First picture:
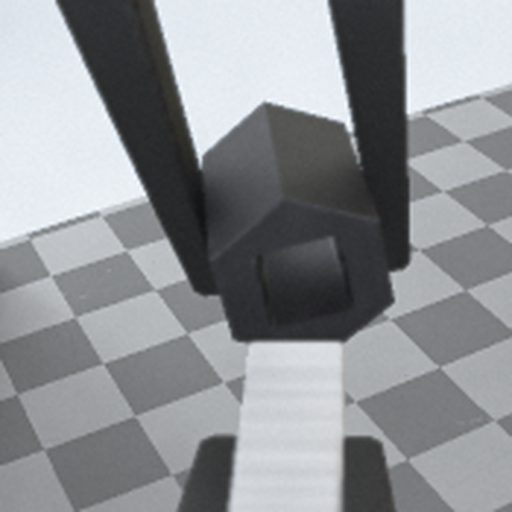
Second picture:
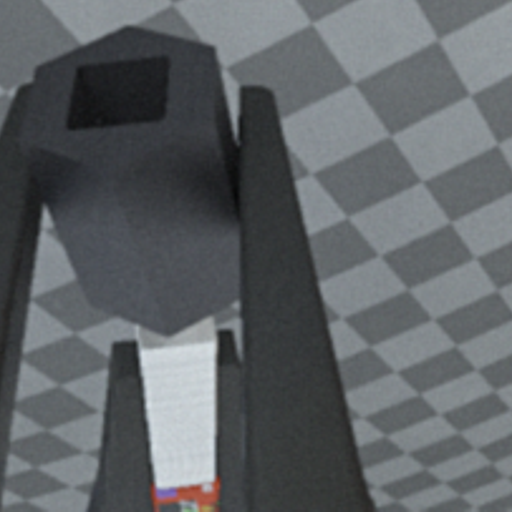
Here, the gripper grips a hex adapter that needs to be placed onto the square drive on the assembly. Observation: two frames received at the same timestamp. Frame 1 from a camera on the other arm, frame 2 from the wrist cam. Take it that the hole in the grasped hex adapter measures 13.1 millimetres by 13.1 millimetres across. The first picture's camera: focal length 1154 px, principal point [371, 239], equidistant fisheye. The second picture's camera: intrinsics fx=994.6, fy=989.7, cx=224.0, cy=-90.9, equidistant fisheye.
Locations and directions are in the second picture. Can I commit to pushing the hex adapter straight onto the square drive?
Not yet. Swing the hex adapter's tail end 10° to the right and 5° toward the viewer, pivoting on its leading end. Roll it 9° anticlockwise, as seen from its tail end. Shift the hex adapter 2 mm away from the viewer. Then slide it straight on.

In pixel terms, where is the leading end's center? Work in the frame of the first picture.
[304, 282]

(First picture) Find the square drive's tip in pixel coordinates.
[298, 378]

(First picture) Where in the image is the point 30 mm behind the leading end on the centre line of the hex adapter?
[284, 191]

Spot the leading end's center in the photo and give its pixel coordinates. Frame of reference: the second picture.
[173, 262]

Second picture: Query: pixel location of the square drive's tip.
[174, 315]

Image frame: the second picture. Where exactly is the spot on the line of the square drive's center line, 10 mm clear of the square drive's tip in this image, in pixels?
[172, 283]

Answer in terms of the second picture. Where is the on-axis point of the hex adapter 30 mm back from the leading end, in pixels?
[129, 124]

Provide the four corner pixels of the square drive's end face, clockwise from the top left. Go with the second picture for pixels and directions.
[132, 288], [205, 280], [217, 341], [140, 350]

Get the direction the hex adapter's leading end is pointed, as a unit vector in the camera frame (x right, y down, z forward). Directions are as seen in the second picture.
[0.16, 0.85, 0.51]

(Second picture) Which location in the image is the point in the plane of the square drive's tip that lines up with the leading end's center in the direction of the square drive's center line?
[175, 324]

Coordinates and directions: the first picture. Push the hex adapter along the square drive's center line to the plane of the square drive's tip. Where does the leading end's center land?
[298, 367]
